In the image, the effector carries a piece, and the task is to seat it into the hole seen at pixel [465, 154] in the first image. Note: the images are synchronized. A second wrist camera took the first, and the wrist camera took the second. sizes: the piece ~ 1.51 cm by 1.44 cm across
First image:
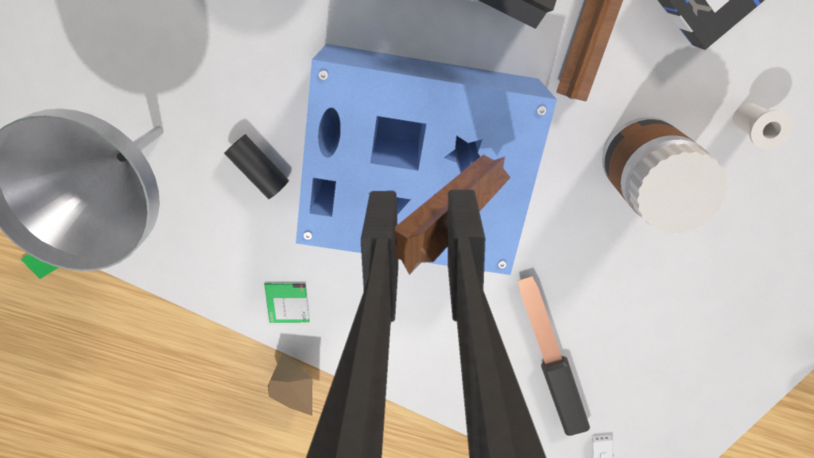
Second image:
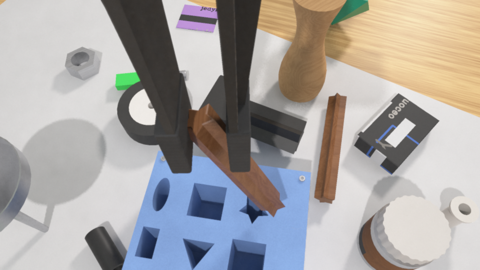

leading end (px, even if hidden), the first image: x=493, y=169
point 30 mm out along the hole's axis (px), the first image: x=471, y=178
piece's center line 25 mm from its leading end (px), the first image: x=477, y=185
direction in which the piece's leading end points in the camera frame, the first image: [0.38, -0.33, 0.86]
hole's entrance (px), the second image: x=254, y=208
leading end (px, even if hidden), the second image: x=273, y=204
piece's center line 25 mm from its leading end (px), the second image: x=258, y=188
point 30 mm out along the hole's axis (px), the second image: x=255, y=192
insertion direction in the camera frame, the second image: [0.02, 0.48, 0.88]
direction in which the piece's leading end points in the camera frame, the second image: [0.39, 0.51, 0.77]
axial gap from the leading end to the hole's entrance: 14.0 mm
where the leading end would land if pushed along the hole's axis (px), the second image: x=271, y=211
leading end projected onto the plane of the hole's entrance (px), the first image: x=490, y=159
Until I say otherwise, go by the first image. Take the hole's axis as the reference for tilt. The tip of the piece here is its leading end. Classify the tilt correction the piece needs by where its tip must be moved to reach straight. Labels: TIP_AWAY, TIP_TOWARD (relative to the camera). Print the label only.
TIP_TOWARD
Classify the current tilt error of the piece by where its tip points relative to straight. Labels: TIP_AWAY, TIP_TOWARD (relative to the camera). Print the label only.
TIP_AWAY
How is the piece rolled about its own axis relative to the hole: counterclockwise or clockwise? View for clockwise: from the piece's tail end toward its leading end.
counterclockwise
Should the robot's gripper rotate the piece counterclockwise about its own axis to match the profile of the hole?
no
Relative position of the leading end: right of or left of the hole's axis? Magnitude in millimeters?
9.8 mm right
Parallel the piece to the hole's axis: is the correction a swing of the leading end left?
yes
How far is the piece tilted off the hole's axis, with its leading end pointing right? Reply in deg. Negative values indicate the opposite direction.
19.3
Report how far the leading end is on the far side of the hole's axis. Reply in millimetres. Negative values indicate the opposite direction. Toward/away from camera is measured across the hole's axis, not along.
5.3
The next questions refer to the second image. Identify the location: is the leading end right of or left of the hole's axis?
right
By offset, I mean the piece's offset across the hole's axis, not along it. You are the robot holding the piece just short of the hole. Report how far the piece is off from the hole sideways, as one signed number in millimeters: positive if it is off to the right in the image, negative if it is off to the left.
+11.1 mm
